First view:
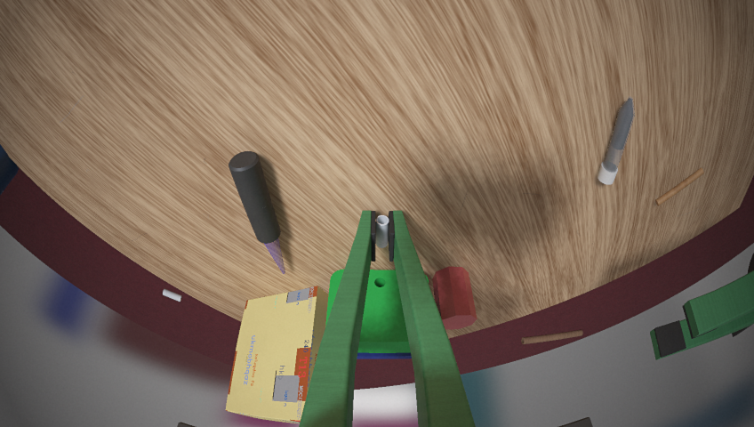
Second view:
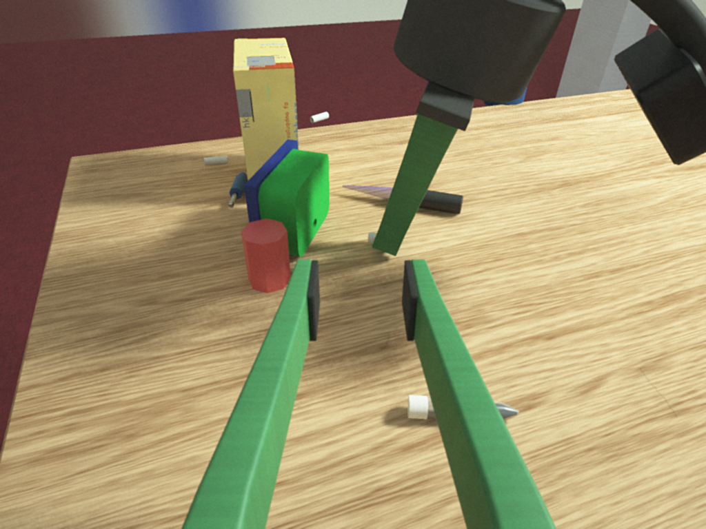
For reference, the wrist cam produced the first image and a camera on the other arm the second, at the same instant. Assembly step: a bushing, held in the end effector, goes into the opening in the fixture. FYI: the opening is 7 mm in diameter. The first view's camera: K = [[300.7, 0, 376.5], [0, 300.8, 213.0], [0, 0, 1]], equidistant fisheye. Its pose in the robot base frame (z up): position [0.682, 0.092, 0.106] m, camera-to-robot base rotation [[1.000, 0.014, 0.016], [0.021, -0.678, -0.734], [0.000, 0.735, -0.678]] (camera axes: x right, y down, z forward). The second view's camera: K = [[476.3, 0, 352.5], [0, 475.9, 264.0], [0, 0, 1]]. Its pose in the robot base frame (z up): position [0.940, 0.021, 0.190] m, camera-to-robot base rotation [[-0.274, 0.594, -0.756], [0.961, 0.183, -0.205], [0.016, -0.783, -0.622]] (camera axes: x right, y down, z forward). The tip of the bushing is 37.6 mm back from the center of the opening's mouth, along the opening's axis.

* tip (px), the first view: [381, 243]
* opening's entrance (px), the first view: [379, 282]
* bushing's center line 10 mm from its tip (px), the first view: [382, 231]
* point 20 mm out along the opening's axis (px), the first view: [380, 265]
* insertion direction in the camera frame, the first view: [-0.02, 0.68, 0.73]
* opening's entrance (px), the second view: [315, 223]
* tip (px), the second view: [368, 236]
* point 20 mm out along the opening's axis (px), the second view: [343, 228]
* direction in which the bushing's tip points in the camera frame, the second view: [-0.97, -0.14, 0.21]
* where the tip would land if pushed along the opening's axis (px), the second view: [315, 227]
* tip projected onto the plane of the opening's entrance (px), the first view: [379, 278]

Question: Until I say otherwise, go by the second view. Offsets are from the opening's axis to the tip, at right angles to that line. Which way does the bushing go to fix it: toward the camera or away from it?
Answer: Toward the camera, 2 mm.

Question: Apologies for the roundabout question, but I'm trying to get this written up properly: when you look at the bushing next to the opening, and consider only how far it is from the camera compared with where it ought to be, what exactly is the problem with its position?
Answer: It's too far from the camera

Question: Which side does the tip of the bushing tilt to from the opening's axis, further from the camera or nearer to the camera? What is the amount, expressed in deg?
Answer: 0 deg

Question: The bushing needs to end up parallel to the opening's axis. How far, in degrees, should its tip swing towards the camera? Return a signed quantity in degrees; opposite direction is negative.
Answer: 0

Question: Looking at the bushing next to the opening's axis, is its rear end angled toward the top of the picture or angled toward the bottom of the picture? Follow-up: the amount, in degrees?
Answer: 2 deg up
